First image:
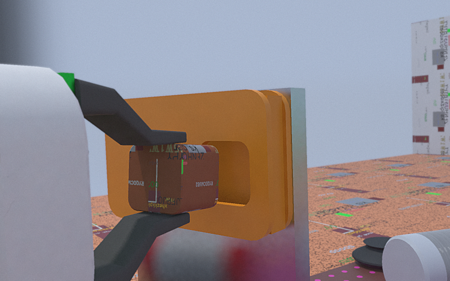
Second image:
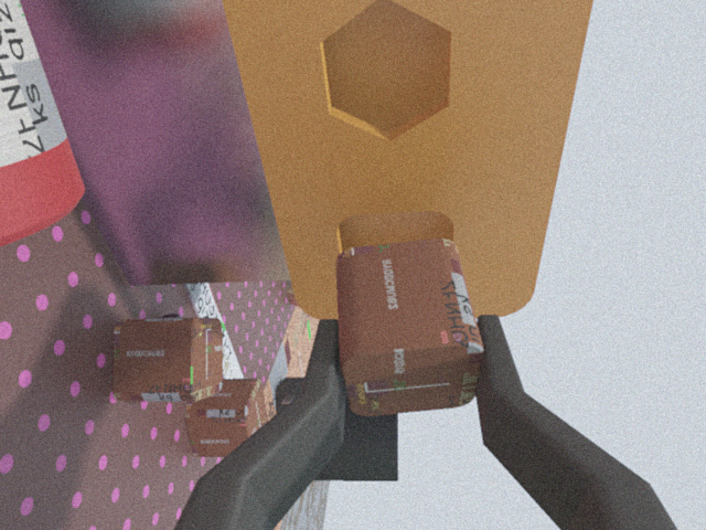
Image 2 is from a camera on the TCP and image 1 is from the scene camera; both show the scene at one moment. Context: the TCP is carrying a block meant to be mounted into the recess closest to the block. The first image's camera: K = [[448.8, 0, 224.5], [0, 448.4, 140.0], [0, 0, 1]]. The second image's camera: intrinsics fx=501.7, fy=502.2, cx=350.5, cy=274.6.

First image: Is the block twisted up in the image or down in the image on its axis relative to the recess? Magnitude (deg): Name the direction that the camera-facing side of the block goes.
0°

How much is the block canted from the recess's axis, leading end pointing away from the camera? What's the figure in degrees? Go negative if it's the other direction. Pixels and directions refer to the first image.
+9

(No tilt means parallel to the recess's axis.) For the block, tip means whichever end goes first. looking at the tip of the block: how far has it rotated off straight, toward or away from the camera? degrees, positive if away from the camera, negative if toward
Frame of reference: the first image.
+9°

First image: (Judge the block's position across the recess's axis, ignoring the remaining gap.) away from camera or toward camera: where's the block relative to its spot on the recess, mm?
away from camera, 6 mm

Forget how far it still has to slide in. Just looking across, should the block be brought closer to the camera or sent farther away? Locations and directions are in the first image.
closer

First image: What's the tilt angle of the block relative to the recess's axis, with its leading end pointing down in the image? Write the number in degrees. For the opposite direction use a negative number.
+4

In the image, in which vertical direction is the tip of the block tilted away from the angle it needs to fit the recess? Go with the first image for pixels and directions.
Down

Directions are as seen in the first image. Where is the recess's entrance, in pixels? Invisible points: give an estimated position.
[223, 172]

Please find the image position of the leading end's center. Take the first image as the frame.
[193, 175]

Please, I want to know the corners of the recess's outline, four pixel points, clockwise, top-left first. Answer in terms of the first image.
[198, 140], [248, 141], [250, 207], [200, 201]

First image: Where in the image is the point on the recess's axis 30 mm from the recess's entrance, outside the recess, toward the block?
[184, 180]

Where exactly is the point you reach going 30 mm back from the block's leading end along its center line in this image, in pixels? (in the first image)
[155, 177]

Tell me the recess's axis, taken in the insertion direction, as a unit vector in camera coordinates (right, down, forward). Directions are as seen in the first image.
[0.62, -0.06, 0.78]

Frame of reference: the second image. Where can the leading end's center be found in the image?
[397, 281]

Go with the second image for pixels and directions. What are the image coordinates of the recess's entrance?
[396, 258]

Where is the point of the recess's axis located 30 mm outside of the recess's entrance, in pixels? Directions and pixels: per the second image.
[397, 334]

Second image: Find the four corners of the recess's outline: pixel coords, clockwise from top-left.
[334, 216], [454, 210], [450, 296], [346, 299]

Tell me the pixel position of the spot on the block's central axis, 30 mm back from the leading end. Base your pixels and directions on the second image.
[411, 381]

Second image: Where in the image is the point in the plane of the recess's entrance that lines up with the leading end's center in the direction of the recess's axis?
[396, 241]

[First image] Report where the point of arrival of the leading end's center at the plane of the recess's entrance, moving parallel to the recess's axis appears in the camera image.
[214, 171]
